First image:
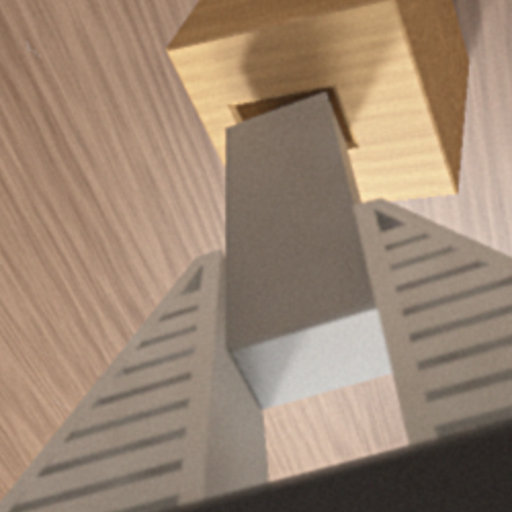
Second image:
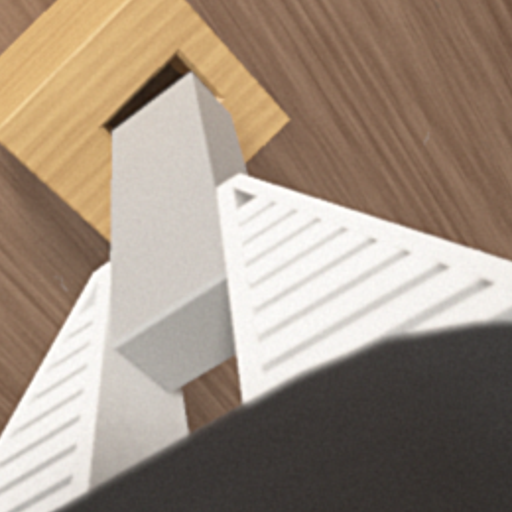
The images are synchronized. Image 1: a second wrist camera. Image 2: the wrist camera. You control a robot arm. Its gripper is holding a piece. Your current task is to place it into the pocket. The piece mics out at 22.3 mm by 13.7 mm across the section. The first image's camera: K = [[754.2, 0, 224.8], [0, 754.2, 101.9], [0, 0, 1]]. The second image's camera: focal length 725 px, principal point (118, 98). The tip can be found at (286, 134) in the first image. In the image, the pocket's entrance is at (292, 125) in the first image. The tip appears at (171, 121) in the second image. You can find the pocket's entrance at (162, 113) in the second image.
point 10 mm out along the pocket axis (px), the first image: (281, 154)
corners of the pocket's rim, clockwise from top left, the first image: (233, 107), (331, 89), (353, 144), (257, 158)
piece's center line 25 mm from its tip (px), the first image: (295, 204)
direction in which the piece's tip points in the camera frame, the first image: [0.00, -0.47, 0.88]
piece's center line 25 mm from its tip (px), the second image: (179, 187)
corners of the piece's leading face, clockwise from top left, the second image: (116, 130), (190, 74), (226, 112), (152, 166)
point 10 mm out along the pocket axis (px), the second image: (175, 125)
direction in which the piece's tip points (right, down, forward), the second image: [0.00, -0.47, 0.88]
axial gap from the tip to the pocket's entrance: 5 mm
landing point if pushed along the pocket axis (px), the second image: (164, 116)
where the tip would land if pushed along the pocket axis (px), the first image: (290, 122)
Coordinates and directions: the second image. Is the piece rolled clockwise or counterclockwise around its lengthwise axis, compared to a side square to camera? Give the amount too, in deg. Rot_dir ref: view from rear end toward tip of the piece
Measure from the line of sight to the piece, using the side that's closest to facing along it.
33° counterclockwise
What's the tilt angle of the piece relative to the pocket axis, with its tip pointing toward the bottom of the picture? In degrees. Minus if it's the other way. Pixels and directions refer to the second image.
-14
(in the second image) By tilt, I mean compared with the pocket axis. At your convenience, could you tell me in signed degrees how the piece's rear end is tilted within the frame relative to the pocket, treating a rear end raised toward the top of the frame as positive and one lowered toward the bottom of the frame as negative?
-14°
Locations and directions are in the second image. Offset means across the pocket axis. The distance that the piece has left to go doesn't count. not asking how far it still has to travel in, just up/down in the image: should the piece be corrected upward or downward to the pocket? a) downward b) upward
b
